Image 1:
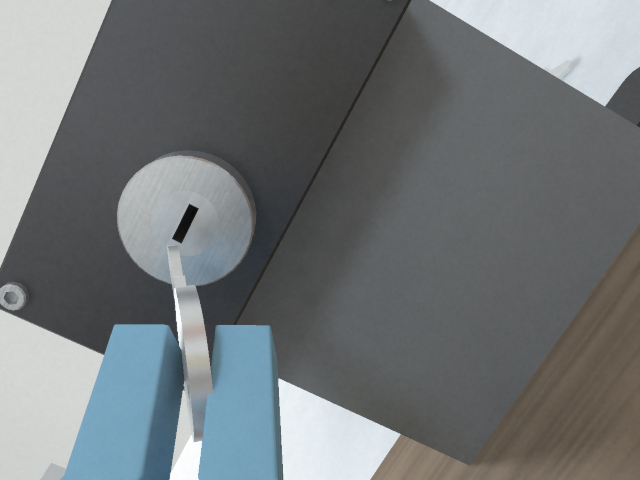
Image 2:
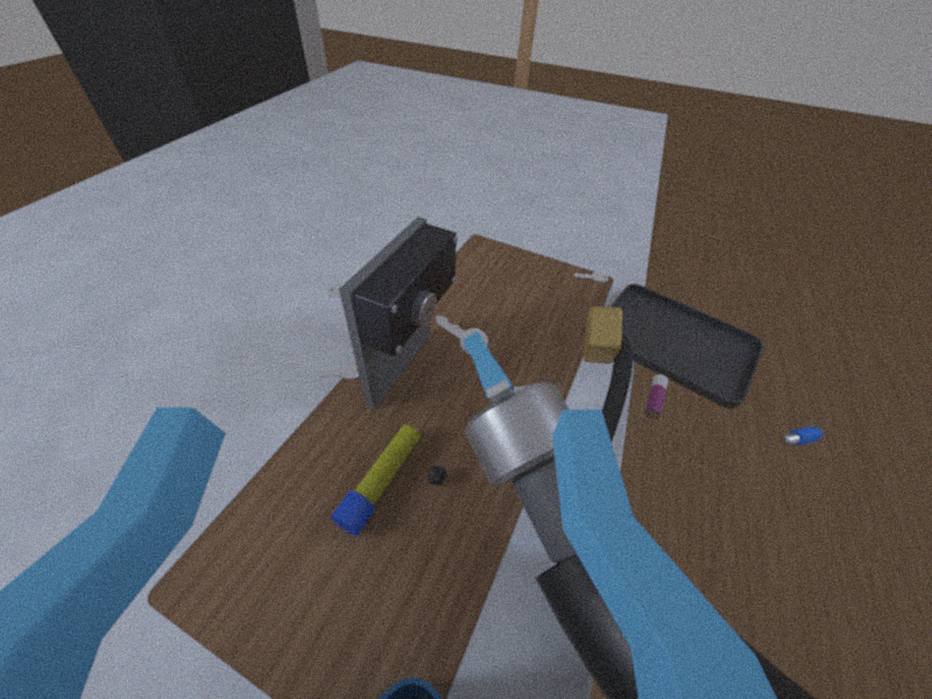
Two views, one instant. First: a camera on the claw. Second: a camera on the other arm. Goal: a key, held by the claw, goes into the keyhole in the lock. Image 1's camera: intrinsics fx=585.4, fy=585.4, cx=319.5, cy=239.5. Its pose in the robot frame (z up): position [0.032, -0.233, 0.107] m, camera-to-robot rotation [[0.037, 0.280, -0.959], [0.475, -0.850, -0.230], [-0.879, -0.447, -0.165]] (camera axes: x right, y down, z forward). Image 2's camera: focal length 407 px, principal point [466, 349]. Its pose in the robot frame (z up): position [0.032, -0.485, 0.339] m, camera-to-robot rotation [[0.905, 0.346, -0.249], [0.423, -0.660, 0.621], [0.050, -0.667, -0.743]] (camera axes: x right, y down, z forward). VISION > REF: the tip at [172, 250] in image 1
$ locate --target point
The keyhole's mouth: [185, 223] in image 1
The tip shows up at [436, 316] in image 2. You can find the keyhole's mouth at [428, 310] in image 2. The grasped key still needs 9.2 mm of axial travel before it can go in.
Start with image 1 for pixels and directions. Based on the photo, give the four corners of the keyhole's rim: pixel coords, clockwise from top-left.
[189, 203], [199, 208], [181, 243], [171, 238]
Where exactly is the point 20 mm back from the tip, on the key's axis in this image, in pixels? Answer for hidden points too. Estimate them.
[182, 302]
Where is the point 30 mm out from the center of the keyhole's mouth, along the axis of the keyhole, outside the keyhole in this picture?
[151, 270]
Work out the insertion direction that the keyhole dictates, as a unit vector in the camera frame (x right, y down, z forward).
[-0.04, -0.28, 0.96]
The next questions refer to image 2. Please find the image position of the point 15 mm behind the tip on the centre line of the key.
[452, 327]
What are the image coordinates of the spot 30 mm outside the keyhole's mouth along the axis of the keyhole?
[461, 322]
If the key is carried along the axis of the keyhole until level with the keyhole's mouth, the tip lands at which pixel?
[426, 313]
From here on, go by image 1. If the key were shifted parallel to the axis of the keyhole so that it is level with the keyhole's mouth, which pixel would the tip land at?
[181, 237]
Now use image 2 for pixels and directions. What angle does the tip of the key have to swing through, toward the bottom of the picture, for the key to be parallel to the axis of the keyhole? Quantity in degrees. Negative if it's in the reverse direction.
14
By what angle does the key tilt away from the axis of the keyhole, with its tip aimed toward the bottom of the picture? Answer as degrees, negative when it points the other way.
-14
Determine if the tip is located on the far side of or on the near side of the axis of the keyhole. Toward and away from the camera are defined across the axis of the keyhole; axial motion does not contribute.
Near side
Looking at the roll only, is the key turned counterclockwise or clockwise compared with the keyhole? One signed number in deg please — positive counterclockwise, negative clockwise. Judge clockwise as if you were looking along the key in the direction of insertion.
29
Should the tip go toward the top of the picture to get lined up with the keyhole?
Yes
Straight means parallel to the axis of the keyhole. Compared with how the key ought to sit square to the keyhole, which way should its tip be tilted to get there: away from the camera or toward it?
Away from the camera
